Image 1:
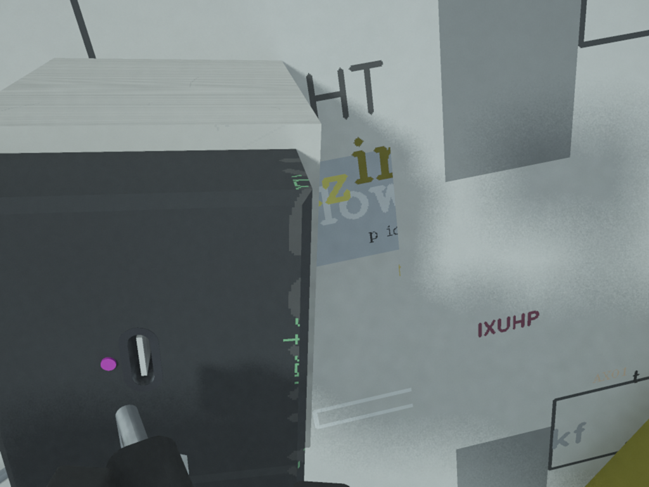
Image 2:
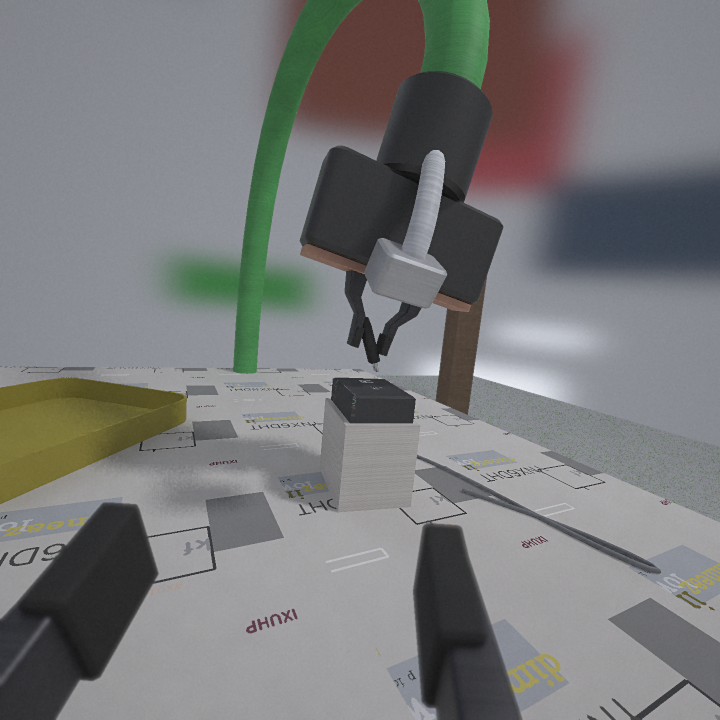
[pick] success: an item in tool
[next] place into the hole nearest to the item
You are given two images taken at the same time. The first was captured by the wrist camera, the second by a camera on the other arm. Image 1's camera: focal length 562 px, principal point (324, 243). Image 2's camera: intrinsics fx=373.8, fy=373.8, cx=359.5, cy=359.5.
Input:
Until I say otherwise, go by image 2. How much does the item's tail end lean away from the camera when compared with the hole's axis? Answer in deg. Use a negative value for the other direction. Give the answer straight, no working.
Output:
-5.5
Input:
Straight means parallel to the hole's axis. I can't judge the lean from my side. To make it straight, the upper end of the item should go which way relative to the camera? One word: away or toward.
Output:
away
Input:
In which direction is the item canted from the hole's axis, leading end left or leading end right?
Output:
Right
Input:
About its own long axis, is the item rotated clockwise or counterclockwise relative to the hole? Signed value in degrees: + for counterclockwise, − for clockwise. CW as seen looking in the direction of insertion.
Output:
0.0
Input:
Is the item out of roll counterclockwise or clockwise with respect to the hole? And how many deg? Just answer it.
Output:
0.0 degrees
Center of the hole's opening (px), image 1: (141, 360)
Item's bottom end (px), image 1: (129, 429)
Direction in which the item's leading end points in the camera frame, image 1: [-0.49, -0.43, 0.76]
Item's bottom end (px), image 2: (376, 370)
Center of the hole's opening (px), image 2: (375, 388)
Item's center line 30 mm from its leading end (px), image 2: (366, 331)
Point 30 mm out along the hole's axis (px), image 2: (379, 347)
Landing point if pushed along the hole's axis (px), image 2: (374, 388)
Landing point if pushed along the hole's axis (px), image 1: (141, 361)
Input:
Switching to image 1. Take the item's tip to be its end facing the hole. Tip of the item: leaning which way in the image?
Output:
Left
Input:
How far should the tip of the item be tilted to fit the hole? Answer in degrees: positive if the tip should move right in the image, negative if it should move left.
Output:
+19.6°
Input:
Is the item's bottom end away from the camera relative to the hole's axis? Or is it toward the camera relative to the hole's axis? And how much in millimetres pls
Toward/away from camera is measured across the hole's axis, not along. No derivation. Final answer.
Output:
Away, 0.2 mm
